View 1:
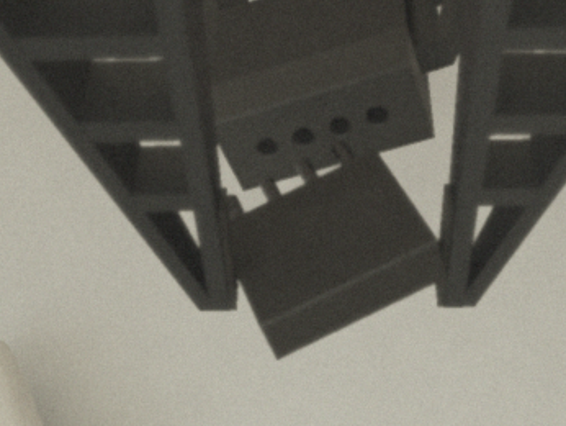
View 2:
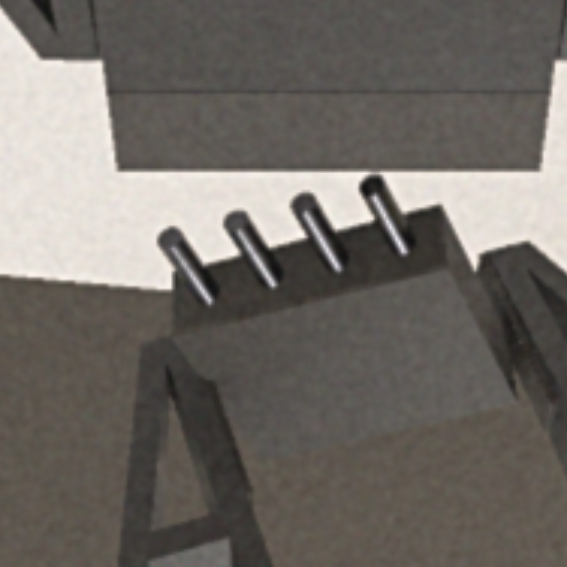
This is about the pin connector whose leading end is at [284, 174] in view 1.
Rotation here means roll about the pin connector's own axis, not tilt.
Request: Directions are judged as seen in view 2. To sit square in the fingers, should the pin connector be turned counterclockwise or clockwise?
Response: Counterclockwise
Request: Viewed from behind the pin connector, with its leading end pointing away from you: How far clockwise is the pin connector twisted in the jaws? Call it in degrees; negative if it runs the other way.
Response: -17.0
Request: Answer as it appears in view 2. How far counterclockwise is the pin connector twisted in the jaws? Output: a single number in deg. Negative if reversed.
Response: -17.0
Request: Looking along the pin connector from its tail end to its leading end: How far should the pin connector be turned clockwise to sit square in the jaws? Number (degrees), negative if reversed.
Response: 17.0
